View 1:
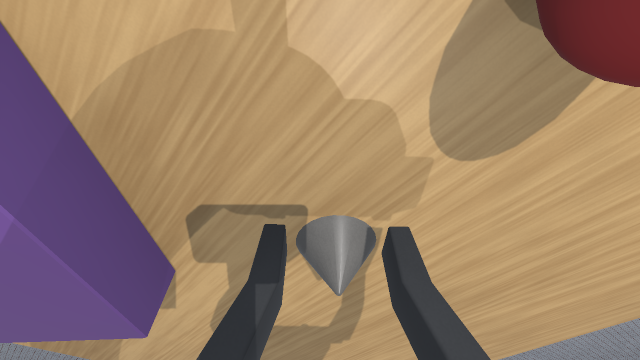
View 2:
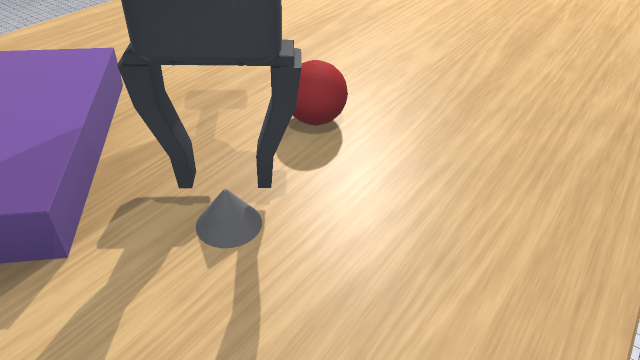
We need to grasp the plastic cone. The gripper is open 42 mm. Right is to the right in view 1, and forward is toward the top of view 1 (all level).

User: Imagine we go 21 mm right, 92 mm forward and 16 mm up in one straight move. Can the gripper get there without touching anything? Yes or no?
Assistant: No
